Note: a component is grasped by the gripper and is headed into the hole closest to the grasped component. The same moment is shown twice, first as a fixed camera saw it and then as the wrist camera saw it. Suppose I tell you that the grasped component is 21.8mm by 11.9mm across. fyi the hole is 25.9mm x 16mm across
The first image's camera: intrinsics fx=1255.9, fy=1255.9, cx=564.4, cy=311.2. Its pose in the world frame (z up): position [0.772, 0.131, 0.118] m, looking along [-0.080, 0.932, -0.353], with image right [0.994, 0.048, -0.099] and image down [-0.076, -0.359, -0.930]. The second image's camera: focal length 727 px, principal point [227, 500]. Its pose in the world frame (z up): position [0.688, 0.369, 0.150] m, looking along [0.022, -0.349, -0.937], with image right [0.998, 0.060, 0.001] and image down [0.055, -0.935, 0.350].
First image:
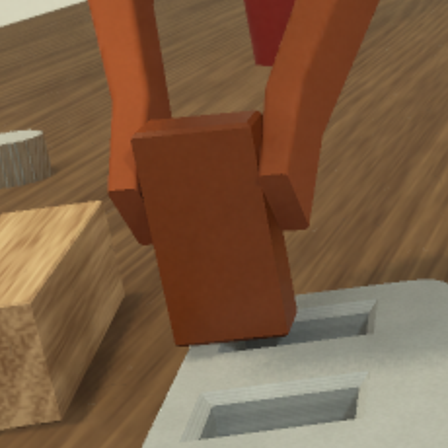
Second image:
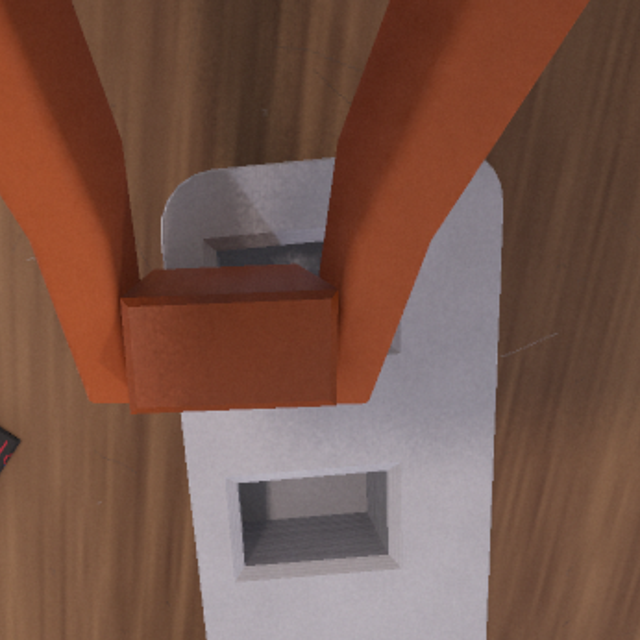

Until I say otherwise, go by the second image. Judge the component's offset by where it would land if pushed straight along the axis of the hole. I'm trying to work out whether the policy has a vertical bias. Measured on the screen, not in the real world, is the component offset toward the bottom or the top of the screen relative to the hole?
Bottom
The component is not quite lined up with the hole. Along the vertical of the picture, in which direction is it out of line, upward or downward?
Downward
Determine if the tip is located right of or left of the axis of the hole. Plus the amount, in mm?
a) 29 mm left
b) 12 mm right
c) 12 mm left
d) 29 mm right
c
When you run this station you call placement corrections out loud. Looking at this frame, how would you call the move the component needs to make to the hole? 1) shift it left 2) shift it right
2
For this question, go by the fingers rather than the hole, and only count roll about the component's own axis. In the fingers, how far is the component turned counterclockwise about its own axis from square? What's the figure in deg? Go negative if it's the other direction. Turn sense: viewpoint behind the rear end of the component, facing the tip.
2
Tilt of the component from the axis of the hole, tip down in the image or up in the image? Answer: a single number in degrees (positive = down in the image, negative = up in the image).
-1
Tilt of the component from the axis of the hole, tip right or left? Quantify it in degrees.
Left, 1 degree
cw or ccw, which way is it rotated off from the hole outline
cw
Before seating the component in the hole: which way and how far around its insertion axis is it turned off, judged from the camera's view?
clockwise 3°
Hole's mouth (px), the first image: [300, 325]
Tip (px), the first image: [238, 331]
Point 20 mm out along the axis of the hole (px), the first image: [282, 228]
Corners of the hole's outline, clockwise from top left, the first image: [240, 319], [367, 303], [363, 331], [228, 348]
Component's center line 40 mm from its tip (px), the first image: [199, 133]
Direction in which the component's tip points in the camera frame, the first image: [0.09, 0.93, 0.37]
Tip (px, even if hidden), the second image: [226, 306]
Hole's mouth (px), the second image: [303, 297]
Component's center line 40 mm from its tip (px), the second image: [231, 351]
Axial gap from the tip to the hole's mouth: 0 mm
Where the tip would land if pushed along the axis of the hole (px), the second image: [226, 306]
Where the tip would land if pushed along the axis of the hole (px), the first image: [238, 333]
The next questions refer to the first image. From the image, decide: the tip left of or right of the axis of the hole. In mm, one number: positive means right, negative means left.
-12
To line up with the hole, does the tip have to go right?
Yes
